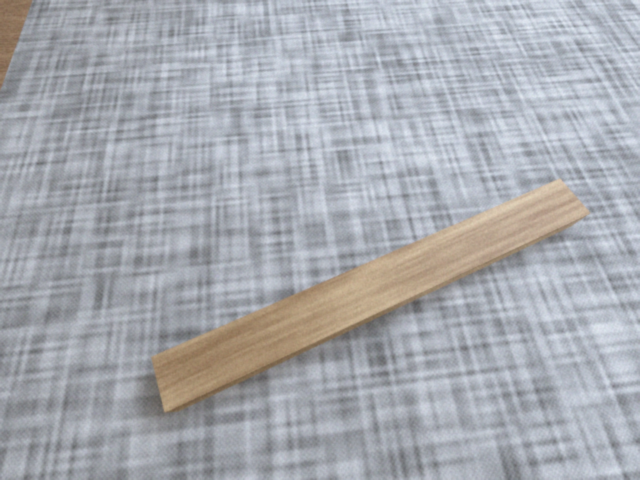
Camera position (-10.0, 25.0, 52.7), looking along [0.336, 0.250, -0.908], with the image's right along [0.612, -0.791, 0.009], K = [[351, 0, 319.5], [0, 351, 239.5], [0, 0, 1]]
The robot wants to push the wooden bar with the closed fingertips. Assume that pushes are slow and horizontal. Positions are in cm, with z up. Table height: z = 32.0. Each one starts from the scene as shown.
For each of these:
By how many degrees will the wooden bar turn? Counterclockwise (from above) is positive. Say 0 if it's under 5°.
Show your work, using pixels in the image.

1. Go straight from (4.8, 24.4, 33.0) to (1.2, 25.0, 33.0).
Center of mass: (388, 283)
Path: (464, 208) to (428, 242)
Looking along the push, its line passes 0.1 cm right of the center of mass.
That leaves almost no lever to turn it.
Answer: 0

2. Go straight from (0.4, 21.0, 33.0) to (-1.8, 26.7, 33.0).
Center of mass: (388, 283)
Path: (480, 292) to (378, 263)
Looking along the push, its line passes 1.0 cm right of the center of mass.
Pushing on the right turns it counterclockwise.
Answer: 11

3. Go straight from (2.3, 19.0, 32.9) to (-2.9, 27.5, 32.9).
Center of mass: (388, 283)
Path: (526, 287) to (356, 269)
Looking along the push, its line passes 0.6 cm right of the center of mass.
Pushing on the right turns it counterclockwise.
Answer: 9

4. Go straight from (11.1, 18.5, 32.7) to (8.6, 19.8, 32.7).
Center of mass: (388, 283)
Path: (586, 193) to (553, 208)
The line of the push goes through the center of mass.
That leaves almost no lever to turn it.
Answer: 0

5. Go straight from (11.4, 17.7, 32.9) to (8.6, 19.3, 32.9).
Center of mass: (388, 283)
Path: (600, 195) to (561, 211)
The line of the push goes through the center of mass.
That leaves almost no lever to turn it.
Answer: 0

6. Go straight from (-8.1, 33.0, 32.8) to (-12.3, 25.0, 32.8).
Center of mass: (388, 283)
Path: (229, 282) to (287, 442)
Looking along the push, its line passes 8.5 cm right of the center of mass.
Pushing on the right turns it counterclockwise.
Answer: 26
